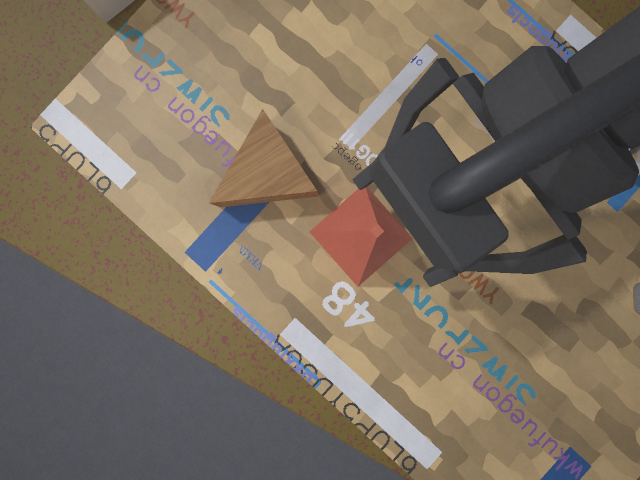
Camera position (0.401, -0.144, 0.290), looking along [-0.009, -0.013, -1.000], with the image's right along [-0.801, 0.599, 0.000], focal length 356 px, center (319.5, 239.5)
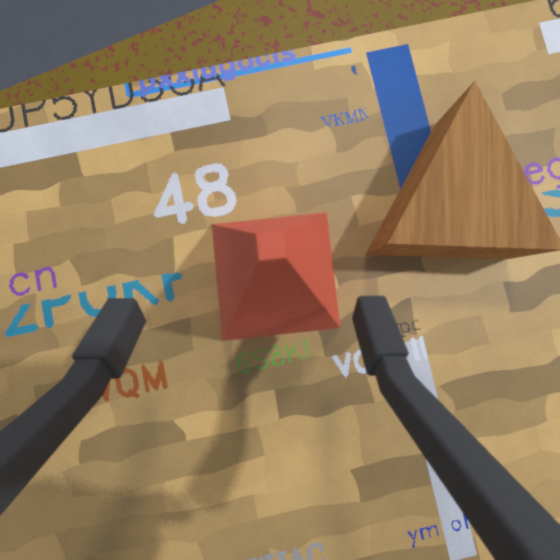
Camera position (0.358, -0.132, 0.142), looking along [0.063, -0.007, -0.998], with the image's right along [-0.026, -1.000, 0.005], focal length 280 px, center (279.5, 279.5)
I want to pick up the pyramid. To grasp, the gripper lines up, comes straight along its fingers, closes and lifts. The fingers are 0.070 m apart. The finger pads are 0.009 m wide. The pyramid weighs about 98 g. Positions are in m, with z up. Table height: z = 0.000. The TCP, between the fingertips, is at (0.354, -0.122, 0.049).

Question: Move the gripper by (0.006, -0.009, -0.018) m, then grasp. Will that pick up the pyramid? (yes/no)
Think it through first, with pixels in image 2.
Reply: Open fingertips: (187, 292) and (362, 291)
Their height above the table: 0.031 m
Way in: clear.
The fingers overlap it by 0.015 m from their tips.
Width at the pads: 0.041 m
Once gripped, the pads press on it about 20° from head-on.
Weight: about 98 g
Center of mass: (274, 271)
The pads can hold that.
Answer: yes
